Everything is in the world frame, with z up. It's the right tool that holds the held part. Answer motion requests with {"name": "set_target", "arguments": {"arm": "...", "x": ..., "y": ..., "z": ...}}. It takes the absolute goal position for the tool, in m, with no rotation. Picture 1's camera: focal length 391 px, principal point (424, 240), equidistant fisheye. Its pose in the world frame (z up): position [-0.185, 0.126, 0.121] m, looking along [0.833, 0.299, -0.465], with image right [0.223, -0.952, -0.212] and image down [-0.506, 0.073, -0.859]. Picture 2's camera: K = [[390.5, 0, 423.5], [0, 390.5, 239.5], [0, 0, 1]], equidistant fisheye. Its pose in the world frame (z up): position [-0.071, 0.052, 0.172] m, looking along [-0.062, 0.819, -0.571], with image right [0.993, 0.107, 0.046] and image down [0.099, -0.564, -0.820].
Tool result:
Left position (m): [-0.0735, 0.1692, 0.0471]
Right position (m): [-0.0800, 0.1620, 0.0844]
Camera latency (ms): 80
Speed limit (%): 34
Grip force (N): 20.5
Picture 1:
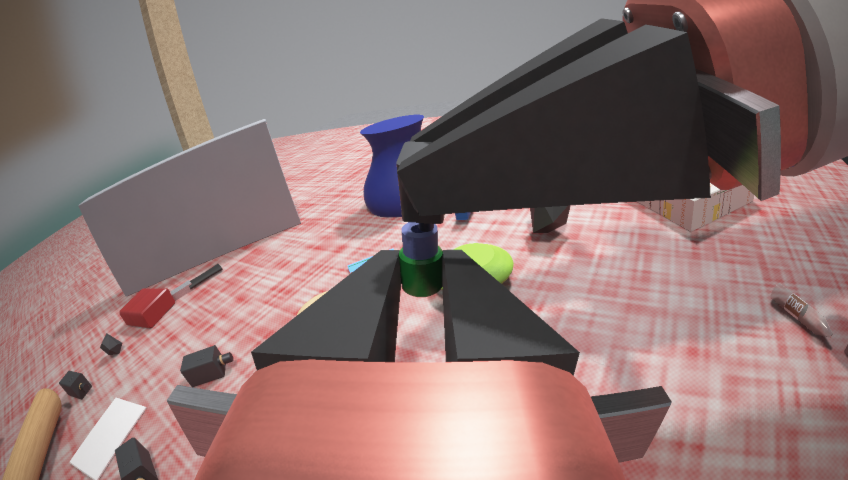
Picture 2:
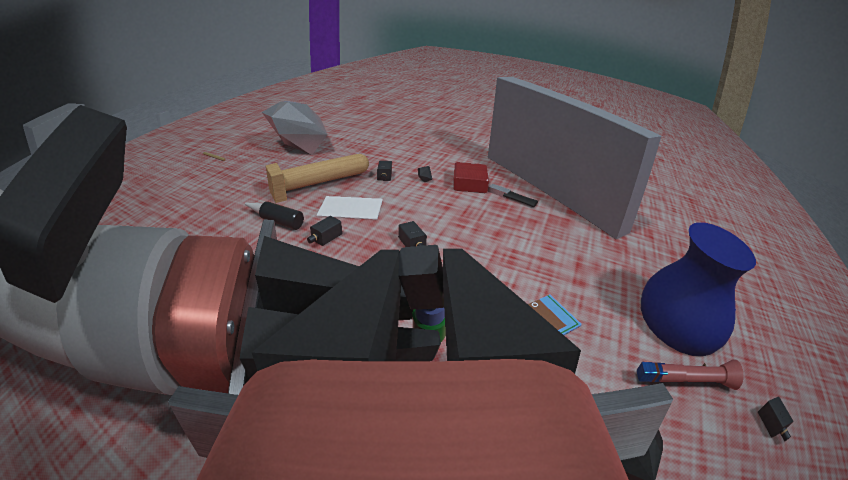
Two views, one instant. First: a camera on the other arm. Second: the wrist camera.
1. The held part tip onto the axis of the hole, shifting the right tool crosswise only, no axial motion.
{"name": "set_target", "arguments": {"arm": "right", "x": -0.0803, "y": 0.1643, "z": 0.0848}}
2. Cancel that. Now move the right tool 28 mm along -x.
{"name": "set_target", "arguments": {"arm": "right", "x": -0.1080, "y": 0.1620, "z": 0.0844}}
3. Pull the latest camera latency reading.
80 ms
